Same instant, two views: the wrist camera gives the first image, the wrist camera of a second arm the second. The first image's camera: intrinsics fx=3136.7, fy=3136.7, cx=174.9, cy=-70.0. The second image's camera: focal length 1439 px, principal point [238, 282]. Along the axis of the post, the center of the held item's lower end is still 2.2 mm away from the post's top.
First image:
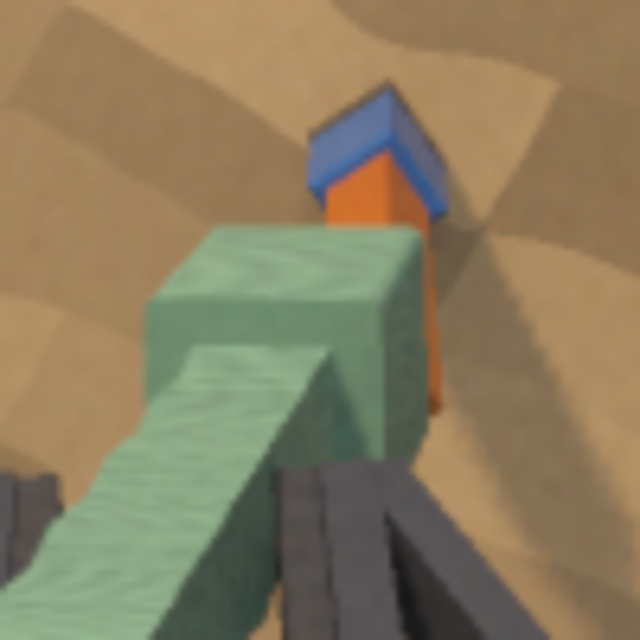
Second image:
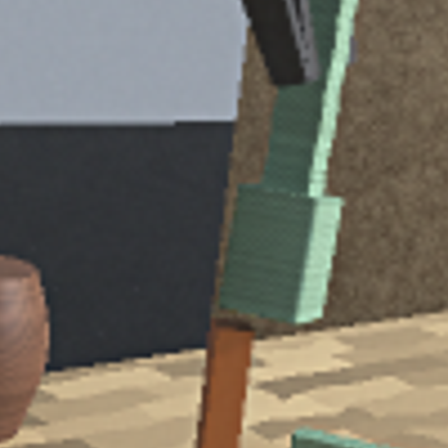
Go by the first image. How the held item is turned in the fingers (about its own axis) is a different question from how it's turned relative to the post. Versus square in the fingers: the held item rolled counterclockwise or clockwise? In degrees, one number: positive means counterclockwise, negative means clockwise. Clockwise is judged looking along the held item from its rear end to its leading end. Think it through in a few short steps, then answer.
Across its leading end, its midline runs from [211, 331] to [427, 335]
Square in the fingers, that would run from [211, 331] to [427, 335]
So it's rolled about 0°
So: 0
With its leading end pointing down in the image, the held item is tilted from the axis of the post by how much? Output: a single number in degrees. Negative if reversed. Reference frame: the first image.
0
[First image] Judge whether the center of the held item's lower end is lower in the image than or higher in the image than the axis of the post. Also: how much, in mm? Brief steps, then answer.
Leading end at [318, 333], post at [378, 397]
Gap along the axis ≈ 2.2 mm
Pushed straight on, it lands at [319, 325]
Its miss has a component of 71.4 px up in the image
Scale that way ≈ 15.4 px/mm
Offset = 71.4 / 15.4 = 4.6 mm
So: higher, 4.6 mm
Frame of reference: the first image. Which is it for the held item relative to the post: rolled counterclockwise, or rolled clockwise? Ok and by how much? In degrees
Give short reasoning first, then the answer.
Across its leading end, its midline runs from [211, 331] to [427, 335]
Matched to the post, that would run from [230, 389] to [409, 277]
So it's rolled about 33° clockwise
So: clockwise, 33 deg
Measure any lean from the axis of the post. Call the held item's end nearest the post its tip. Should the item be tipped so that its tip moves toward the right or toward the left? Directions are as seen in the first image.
Its tip should move toward the left.
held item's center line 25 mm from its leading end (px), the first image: [247, 443]
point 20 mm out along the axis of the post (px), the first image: [378, 487]
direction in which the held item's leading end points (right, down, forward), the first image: [0.20, -0.12, 0.97]
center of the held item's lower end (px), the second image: [269, 312]
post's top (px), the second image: [232, 324]
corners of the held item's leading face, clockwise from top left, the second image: [215, 307], [244, 300], [322, 318], [296, 325]
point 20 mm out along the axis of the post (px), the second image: [248, 202]
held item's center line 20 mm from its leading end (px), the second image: [291, 189]
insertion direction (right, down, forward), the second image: [-0.12, 0.96, 0.26]
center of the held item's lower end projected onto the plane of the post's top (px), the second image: [268, 326]
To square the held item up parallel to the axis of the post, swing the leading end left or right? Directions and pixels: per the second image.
right
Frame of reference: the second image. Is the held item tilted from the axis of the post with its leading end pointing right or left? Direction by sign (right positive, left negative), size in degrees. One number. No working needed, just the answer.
-2
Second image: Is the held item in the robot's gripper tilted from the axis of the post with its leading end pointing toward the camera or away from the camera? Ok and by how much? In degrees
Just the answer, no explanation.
toward, 8 deg
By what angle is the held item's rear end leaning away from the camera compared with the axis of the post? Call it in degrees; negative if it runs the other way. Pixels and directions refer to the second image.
8
